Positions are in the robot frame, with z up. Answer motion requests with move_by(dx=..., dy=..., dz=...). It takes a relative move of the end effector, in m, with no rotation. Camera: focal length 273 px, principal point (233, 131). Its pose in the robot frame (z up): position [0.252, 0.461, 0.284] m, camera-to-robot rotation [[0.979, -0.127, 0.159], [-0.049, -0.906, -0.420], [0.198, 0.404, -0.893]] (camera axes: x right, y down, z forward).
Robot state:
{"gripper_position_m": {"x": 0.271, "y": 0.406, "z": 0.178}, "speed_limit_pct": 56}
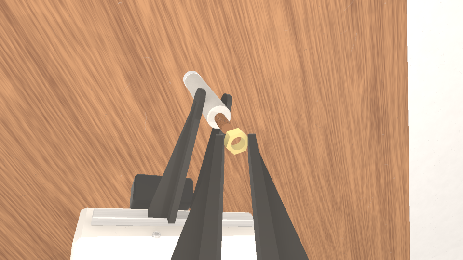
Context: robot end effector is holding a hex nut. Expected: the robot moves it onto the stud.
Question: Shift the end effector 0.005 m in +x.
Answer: move_by(dx=0.005, dy=0.000, dz=0.000)
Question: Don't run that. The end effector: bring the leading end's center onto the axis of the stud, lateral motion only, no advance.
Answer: move_by(dx=0.000, dy=0.000, dz=0.000)
